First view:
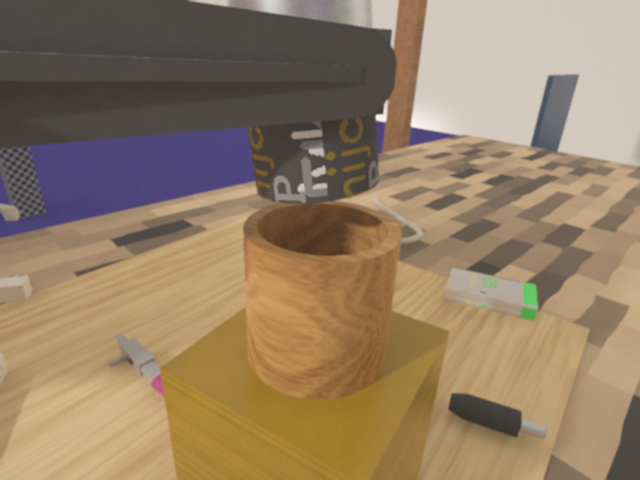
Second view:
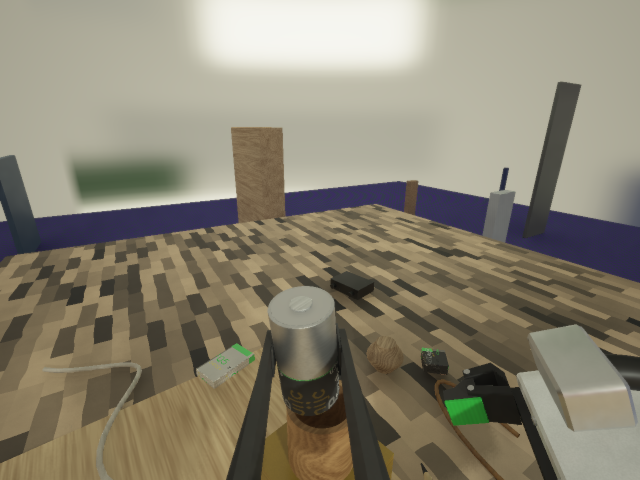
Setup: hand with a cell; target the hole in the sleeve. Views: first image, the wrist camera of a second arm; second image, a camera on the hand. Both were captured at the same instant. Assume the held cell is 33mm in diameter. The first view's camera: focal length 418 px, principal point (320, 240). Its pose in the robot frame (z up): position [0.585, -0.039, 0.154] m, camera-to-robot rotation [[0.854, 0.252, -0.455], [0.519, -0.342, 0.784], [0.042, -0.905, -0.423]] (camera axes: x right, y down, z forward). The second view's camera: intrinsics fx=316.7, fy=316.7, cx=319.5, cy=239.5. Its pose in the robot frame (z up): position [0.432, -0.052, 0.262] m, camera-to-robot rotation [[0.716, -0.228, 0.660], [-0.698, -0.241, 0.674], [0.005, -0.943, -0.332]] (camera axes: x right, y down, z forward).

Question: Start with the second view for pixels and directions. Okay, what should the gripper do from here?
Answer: Swing the cell's top 4.2° right and 7.2° away from the camera, pivoting on its lower end. Shift the cell 6.4 mm right. Then guide it straight in.

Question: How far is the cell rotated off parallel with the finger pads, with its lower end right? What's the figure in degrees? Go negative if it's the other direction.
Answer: 4.4
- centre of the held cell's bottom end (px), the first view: (318, 185)
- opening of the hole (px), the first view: (322, 226)
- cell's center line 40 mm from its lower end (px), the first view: (301, 19)
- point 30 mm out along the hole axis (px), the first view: (328, 109)
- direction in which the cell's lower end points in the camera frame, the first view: [0.10, 0.92, 0.39]
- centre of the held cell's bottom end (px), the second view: (310, 389)
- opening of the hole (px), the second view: (321, 402)
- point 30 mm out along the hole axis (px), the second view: (322, 360)
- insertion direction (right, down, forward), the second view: [-0.01, 0.94, 0.33]
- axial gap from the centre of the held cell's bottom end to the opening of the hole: 9.3 mm
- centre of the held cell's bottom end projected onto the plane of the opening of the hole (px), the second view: (310, 402)
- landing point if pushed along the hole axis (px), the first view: (316, 217)

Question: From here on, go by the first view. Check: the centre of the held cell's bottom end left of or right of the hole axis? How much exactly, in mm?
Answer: left, 1.7 mm

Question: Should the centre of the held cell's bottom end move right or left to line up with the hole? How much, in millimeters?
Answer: right, 1.7 mm

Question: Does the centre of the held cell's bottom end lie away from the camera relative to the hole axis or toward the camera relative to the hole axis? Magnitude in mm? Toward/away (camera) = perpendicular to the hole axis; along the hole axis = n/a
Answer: away, 6.2 mm

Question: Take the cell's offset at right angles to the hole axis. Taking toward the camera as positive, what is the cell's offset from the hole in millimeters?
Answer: -6.2 mm
